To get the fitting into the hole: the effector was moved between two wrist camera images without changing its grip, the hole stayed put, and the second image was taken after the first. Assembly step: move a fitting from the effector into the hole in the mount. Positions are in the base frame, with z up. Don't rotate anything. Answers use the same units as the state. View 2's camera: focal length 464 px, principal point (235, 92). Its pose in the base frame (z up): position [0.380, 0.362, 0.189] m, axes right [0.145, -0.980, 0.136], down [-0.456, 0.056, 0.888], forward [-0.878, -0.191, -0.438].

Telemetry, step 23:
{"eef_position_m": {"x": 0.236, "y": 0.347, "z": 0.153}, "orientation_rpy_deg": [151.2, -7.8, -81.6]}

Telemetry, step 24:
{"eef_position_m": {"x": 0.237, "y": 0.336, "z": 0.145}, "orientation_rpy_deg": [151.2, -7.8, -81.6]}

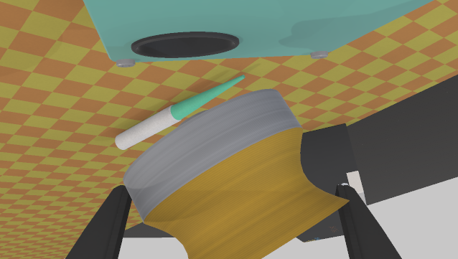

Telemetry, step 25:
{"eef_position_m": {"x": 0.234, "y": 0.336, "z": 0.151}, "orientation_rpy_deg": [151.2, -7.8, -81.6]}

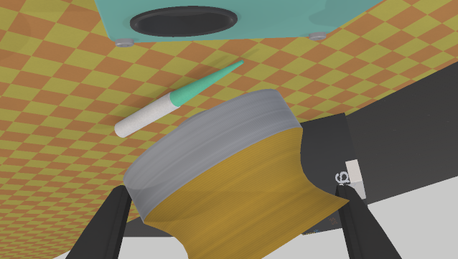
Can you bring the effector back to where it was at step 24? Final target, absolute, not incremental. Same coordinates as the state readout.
{"x": 0.237, "y": 0.336, "z": 0.145}
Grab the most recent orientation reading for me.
[151.2, -7.8, -81.6]
